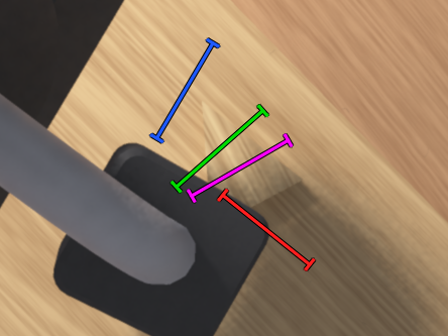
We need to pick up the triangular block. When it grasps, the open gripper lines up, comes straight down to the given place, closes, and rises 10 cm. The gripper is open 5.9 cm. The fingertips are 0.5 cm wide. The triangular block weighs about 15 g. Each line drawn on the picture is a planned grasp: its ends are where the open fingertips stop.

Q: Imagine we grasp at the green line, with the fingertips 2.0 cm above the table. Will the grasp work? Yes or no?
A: No
